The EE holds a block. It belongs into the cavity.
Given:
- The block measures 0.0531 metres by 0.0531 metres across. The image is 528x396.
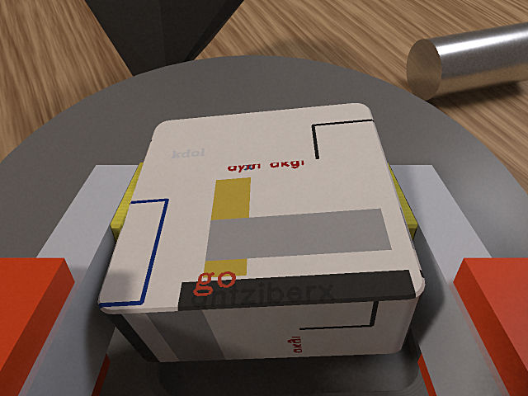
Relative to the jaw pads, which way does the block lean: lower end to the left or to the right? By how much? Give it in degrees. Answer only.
7° right
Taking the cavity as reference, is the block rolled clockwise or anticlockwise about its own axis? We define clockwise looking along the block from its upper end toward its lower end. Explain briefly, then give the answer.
Across its lower end, its midline runs from [162, 254] to [380, 241]
Matched to the cavity, that would run from [161, 257] to [380, 238]
So it's rolled about 2° clockwise
=> clockwise
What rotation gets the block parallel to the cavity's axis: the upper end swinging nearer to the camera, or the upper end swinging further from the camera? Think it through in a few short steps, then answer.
Lower end at [268, 248]
20 mm back along its center line: [258, 190]
If it were straight, that would be at [269, 199]
The difference has a component of 9.8 px further from the camera
At about 3.97 px/mm, that's 9.8 / 3.97 = 2.5 mm
Its upper end leans asin(2.5 / 20) = 7° that way, so its lower end points nearer to the camera
=> nearer
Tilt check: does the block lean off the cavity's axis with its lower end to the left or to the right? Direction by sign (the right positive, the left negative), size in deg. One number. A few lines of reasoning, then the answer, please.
Lower end at [268, 248]
20 mm back along its center line: [258, 190]
If it were straight, that would be at [269, 199]
The difference has a component of 12.1 px to the left
At about 4.94 px/mm, that's 12.1 / 4.94 = 2.4 mm
Its upper end leans asin(2.4 / 20) = 7° that way, so its lower end points to the right
=> +7
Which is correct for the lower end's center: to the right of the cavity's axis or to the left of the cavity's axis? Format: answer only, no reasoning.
left
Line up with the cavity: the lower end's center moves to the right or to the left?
right
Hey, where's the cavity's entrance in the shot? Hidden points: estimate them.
[282, 265]
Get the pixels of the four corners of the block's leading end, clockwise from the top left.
[179, 180], [361, 166], [409, 353], [137, 363]
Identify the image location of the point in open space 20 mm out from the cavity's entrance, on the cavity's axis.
[286, 224]
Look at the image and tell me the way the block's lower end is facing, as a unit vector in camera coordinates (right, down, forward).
[0.11, 0.69, 0.72]
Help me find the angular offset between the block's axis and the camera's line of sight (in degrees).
37
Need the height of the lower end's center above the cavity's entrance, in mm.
9.0
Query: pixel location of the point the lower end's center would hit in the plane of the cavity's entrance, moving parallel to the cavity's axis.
[268, 264]
